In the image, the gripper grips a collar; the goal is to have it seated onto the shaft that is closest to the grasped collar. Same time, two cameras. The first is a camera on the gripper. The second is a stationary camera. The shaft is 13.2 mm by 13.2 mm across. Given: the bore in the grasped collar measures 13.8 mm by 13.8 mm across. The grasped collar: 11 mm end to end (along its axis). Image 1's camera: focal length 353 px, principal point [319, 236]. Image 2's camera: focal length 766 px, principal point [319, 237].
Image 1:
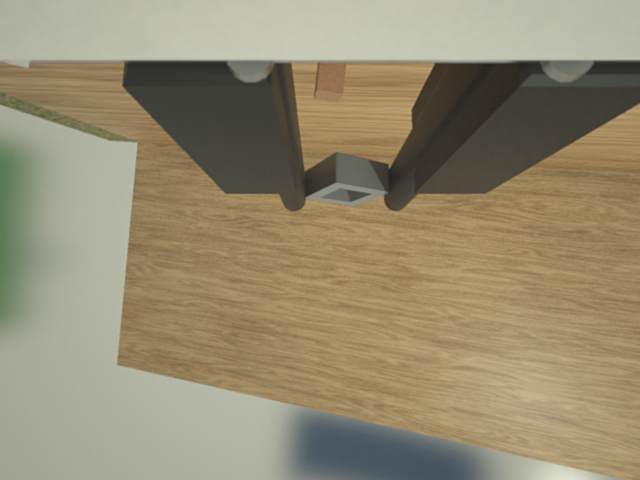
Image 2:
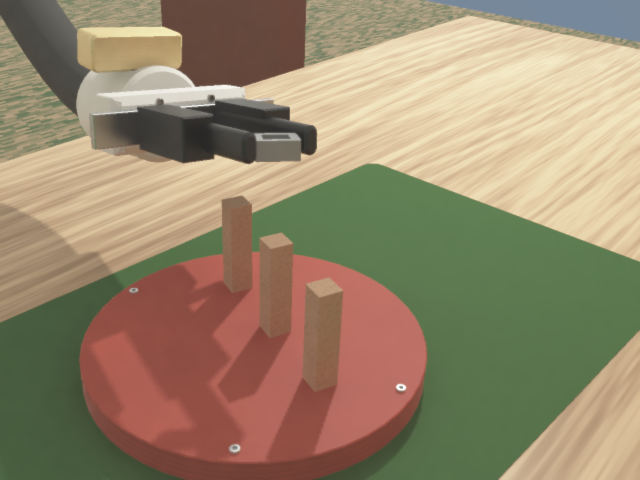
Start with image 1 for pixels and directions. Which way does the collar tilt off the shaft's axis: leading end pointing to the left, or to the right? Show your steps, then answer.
Leading end at [345, 167]
10 mm back along its center line: [345, 194]
If it were straight, that would be at [342, 195]
The difference has a component of 3.1 px to the right
At about 2.74 px/mm, that's 3.1 / 2.74 = 1.1 mm
Its rear end leans asin(1.1 / 10) = 6° that way, so its leading end points to the left
So: left
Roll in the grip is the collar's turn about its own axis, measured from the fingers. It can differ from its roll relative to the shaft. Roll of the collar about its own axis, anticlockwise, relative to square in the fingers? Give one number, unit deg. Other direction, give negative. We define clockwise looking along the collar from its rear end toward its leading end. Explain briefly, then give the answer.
Across its leading end, its midline runs from [318, 162] to [370, 173]
Square in the fingers, that would run from [314, 167] to [376, 167]
So it's rolled about 30° clockwise
So: -30
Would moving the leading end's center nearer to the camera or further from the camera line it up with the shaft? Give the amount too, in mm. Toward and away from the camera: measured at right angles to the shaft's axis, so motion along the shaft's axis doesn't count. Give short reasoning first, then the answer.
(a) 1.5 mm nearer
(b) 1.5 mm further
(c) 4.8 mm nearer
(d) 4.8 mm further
Image 1: leading end at [345, 167], shaft at [350, 49]
Image 2: leading end at [275, 157], shaft at [276, 240]
Let g be the gap along the axis, d the offset away from image 1's camera, and s the offset to the right in image 1
s ≈ 2.8 mm
In image 1 it looks 38.3 mm out along the axis: 0.89 g + 0.45 d = 38.3
In image 2 it looks 42.2 mm out along the axis: 0.87 g - 0.38 d + 0.3 s = 42.2
Solving: g = 45.5 mm, d = -4.8 mm
So: d
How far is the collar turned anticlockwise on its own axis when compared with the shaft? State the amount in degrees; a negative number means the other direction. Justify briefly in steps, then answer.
Across its leading end, its midline runs from [318, 162] to [370, 173]
Matched to the shaft, that would run from [314, 166] to [375, 169]
So it's rolled about 21° clockwise
So: -21
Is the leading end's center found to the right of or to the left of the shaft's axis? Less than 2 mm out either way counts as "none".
right
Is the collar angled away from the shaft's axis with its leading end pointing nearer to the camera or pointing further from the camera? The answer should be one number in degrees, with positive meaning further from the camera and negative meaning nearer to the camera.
+10
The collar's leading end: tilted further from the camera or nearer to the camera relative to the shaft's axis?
further
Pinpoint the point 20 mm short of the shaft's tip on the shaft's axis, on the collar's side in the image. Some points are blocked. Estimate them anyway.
[345, 102]
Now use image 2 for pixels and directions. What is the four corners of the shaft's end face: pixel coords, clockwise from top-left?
[259, 237], [281, 232], [293, 243], [270, 248]
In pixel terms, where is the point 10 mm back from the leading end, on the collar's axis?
[275, 137]
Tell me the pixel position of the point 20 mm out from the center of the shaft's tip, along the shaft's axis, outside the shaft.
[276, 206]
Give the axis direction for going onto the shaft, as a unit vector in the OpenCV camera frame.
[-0.04, 0.87, 0.48]
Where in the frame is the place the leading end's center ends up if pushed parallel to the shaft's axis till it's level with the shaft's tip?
[275, 235]
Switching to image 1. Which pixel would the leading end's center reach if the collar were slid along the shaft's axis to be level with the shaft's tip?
[358, 43]
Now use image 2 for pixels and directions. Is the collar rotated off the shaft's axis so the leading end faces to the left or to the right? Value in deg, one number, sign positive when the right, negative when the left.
+1
